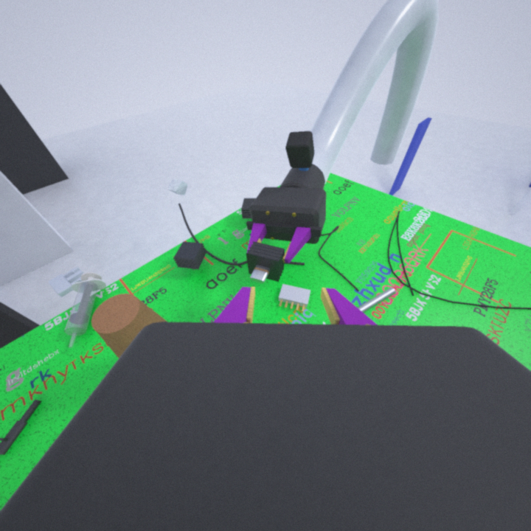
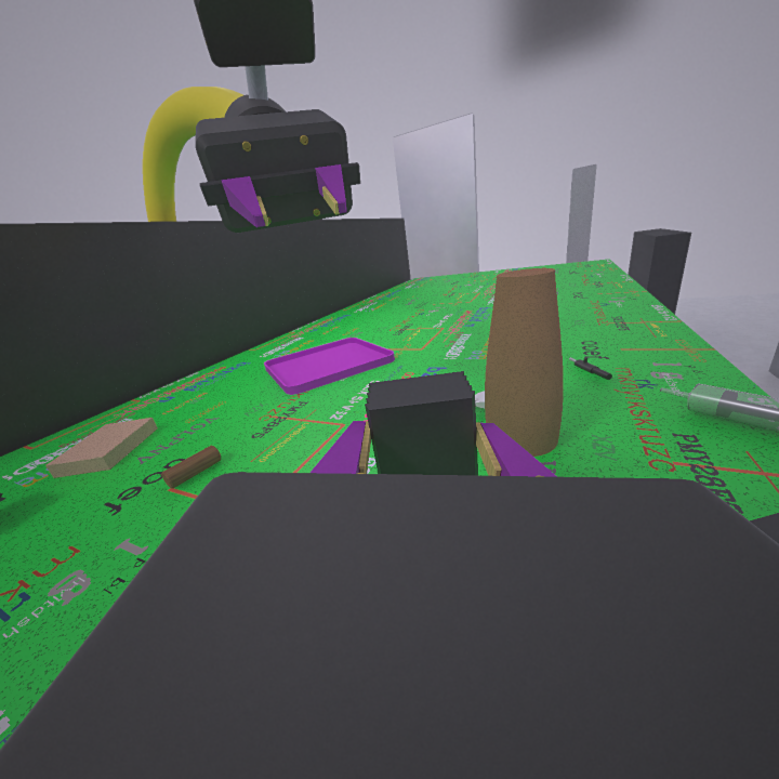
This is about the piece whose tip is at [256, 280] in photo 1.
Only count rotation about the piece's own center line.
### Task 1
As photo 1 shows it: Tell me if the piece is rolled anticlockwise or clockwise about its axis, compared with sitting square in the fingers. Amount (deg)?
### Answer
8.5° clockwise
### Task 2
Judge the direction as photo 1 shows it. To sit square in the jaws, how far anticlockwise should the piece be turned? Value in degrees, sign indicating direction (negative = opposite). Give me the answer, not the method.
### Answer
8.5
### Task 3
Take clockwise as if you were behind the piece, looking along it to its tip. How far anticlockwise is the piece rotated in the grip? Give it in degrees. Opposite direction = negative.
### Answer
8.5
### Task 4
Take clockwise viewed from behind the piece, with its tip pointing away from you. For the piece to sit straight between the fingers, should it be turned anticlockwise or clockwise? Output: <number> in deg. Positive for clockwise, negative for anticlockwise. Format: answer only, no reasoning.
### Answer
8.5
